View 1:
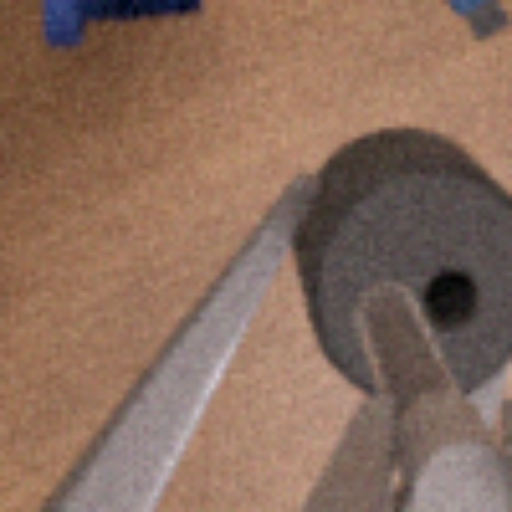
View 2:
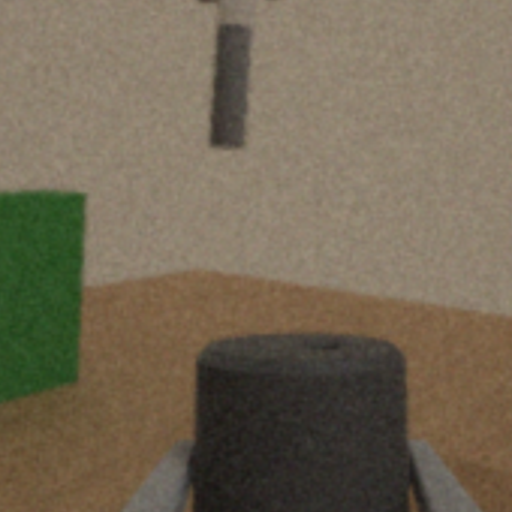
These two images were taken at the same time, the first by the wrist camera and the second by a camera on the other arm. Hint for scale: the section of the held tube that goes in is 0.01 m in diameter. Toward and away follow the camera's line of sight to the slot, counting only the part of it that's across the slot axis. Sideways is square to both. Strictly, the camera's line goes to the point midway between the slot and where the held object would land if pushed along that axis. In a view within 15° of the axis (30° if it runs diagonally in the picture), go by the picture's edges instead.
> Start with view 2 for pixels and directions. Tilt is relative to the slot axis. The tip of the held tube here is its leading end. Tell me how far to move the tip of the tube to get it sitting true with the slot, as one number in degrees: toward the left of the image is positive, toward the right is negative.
-3.2°

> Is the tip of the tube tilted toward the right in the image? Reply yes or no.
no

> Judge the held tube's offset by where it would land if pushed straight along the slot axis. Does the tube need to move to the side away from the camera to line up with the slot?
No

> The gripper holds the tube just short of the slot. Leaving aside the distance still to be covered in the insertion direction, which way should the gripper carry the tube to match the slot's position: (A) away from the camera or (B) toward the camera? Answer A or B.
B

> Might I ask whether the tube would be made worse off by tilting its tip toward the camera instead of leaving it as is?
No

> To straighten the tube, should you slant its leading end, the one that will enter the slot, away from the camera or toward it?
toward
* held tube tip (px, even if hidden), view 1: (384, 309)
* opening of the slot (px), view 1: (451, 298)
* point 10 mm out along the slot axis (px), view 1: (461, 315)
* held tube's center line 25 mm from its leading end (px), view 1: (414, 379)
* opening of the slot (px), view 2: (325, 344)
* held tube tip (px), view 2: (226, 149)
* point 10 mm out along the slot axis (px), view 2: (325, 300)
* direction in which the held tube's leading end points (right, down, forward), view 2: [-0.06, 0.99, -0.14]
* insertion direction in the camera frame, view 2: [0.00, 0.98, -0.19]
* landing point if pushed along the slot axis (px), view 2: (222, 342)
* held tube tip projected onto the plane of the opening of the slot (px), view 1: (351, 234)
